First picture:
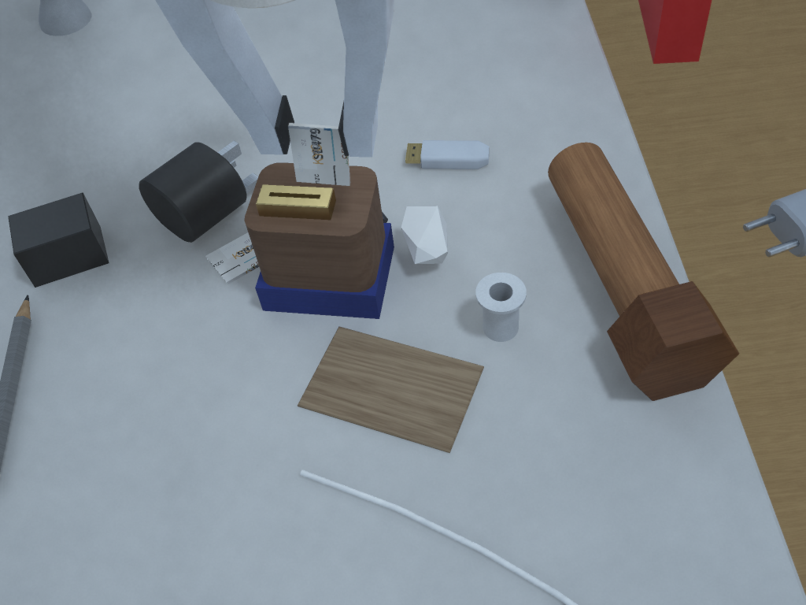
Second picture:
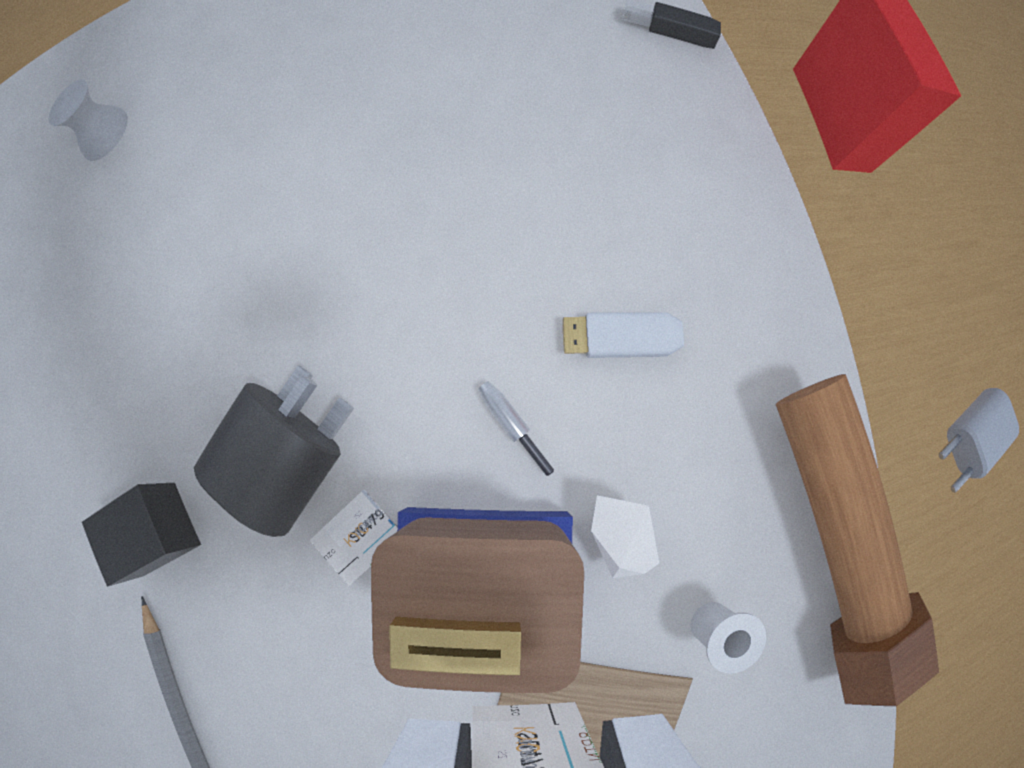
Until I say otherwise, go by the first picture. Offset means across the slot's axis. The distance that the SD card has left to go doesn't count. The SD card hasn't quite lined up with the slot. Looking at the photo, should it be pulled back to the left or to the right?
It should be pulled back to the left.

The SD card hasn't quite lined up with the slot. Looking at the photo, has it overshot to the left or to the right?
It has overshot to the right.

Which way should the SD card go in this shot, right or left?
It should go left.

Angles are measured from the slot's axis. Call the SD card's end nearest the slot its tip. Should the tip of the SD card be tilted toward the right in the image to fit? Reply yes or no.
yes

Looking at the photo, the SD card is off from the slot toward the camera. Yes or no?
Yes

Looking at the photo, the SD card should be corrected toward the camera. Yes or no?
No

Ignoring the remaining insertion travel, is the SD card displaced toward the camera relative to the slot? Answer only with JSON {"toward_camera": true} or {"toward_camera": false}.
{"toward_camera": true}
